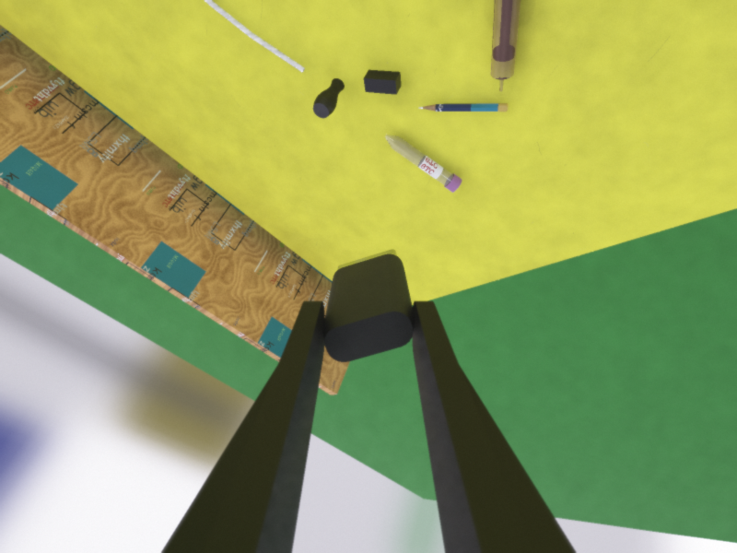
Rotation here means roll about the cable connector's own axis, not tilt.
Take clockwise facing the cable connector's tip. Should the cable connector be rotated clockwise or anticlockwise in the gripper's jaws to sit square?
anticlockwise
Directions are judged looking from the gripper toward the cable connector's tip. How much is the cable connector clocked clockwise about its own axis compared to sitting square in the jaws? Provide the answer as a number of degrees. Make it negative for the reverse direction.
-17.9
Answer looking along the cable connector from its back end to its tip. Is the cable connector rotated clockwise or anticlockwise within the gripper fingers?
anticlockwise
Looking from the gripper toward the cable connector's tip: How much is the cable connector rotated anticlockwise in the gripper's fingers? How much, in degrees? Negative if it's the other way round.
17.9
